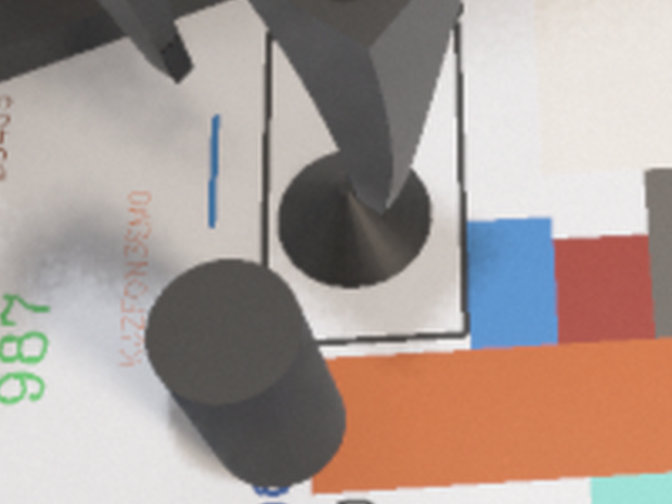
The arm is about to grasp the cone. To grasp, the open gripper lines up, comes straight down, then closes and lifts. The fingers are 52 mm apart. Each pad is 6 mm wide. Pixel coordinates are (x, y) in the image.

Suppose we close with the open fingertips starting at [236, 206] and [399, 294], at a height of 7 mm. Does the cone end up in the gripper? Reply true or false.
false
